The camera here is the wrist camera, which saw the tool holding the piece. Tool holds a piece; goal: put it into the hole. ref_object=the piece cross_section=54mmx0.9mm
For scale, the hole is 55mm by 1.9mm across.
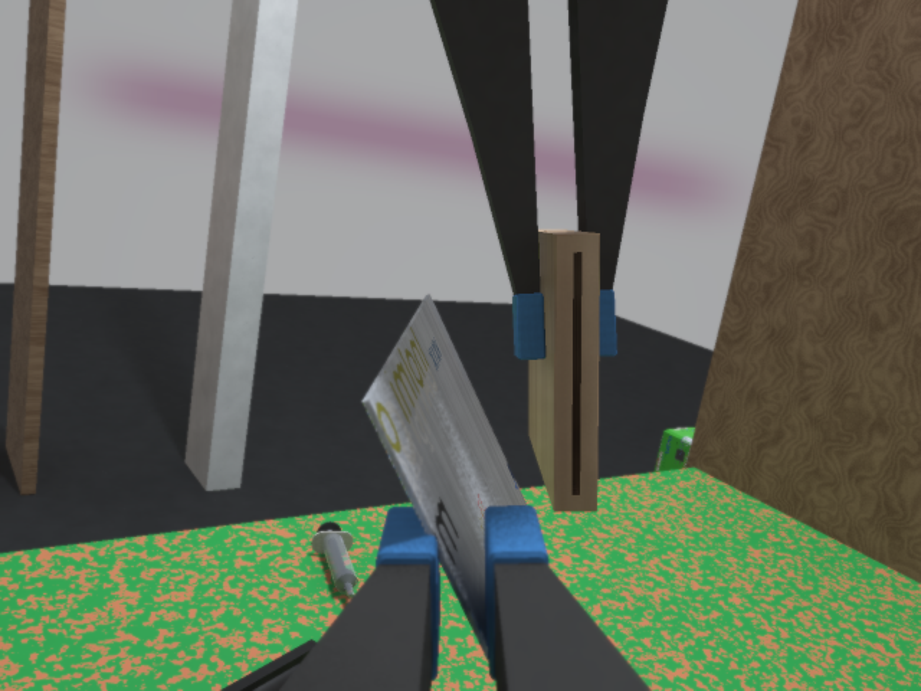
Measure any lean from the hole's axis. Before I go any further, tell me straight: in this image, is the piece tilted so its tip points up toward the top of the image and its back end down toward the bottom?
Yes
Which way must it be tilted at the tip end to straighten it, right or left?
left
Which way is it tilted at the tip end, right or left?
right
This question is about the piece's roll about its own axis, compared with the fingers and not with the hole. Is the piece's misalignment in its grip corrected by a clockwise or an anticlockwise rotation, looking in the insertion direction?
Clockwise
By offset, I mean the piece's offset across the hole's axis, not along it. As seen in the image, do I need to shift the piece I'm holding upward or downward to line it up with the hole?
upward
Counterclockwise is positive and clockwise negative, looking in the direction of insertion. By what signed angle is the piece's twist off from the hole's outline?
+24°
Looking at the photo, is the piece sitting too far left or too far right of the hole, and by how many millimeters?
Too far left, 21.9 mm
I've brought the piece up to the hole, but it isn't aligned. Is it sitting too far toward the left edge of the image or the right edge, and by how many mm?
The left edge, 21.9 mm
